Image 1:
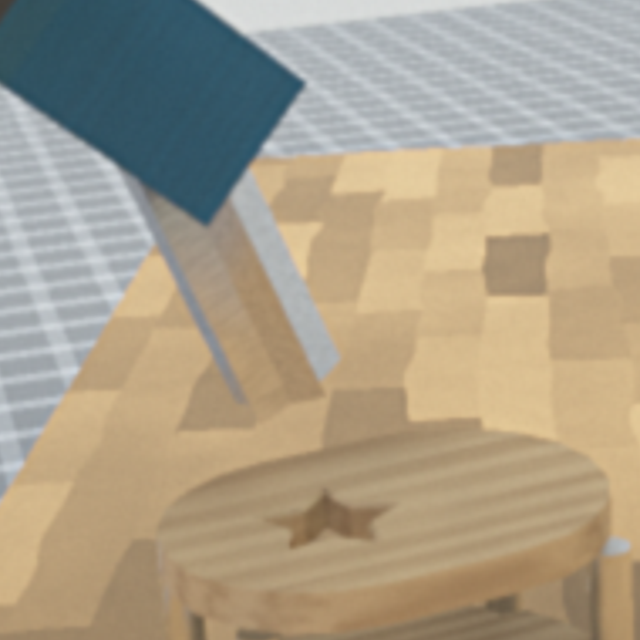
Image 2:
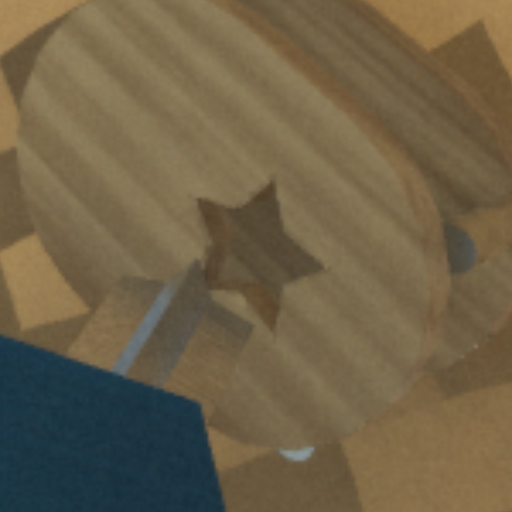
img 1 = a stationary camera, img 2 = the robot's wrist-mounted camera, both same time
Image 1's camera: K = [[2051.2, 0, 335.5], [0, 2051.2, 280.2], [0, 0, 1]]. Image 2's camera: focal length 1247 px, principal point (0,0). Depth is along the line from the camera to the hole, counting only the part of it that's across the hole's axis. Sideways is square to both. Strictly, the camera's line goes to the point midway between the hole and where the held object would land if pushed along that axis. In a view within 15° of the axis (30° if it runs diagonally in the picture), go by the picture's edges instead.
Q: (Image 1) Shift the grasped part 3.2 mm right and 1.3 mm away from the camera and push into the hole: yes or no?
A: No. Swing the grasped part's tail end 19° right and 7° away from the camera, pivoting on its leading end. Then make that move, and slide it straight in.
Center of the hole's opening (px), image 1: (329,519)
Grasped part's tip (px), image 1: (290,389)
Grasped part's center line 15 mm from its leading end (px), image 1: (235,278)
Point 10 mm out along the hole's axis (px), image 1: (322,438)
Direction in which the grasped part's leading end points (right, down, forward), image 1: [0.39, 0.84, 0.39]
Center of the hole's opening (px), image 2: (248,254)
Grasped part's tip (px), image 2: (182,318)
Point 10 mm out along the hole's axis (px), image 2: (195,276)
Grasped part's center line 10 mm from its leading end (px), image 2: (148,376)
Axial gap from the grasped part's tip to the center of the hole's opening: 16.7 mm
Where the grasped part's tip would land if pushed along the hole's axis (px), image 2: (273,277)
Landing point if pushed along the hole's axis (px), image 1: (301,526)

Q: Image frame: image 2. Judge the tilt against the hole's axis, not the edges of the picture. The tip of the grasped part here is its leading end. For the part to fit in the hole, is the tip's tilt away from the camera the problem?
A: Yes

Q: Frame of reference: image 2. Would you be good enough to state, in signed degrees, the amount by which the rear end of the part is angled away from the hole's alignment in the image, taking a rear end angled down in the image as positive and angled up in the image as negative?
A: +19°

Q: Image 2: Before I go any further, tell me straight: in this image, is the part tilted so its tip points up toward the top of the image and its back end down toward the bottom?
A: Yes
